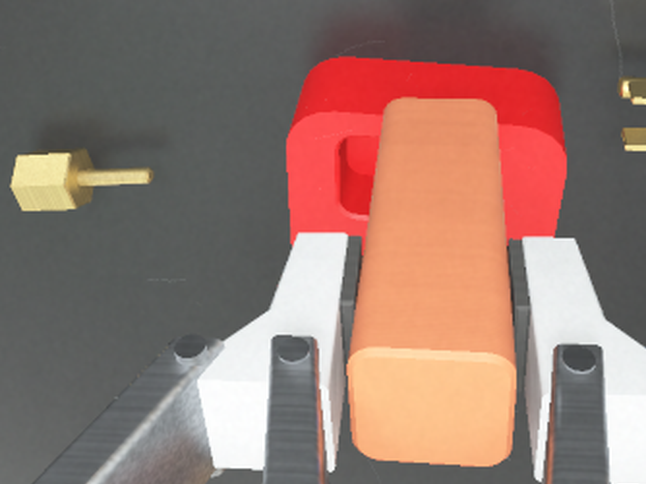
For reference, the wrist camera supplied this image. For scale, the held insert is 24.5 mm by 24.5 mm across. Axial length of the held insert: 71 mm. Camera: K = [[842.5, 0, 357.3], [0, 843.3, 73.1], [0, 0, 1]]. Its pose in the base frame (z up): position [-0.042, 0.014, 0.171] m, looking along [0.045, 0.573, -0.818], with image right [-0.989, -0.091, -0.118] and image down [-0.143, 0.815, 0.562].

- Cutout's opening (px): (390, 181)
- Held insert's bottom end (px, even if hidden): (439, 143)
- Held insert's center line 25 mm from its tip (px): (437, 215)
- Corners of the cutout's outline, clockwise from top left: (338, 136), (446, 145), (440, 224), (338, 215)
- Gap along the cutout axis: 2.7 mm
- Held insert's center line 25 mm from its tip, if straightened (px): (434, 223)
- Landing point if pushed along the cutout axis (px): (440, 136)

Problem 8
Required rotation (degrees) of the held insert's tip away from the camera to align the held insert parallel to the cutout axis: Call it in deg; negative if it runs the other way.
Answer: -5

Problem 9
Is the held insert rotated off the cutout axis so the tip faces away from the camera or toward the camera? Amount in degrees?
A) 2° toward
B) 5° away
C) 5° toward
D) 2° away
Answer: B

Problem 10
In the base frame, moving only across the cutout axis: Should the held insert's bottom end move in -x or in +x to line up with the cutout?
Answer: +x

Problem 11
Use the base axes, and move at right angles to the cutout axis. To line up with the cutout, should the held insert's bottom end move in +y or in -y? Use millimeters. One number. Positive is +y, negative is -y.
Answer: 15.6

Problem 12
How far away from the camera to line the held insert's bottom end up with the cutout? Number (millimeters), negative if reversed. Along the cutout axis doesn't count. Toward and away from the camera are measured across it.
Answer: 15.0

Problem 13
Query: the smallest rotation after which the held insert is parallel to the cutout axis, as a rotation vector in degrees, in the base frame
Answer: [-5, 0, 0]

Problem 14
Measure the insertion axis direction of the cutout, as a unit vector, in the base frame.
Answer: [0.00, 0.00, -1.00]

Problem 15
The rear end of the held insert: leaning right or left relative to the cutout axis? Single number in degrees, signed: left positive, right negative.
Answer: -1

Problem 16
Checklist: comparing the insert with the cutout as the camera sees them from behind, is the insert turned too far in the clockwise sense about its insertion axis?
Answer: No

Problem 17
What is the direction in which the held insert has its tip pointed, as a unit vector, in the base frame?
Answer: [0.01, 0.09, -1.00]
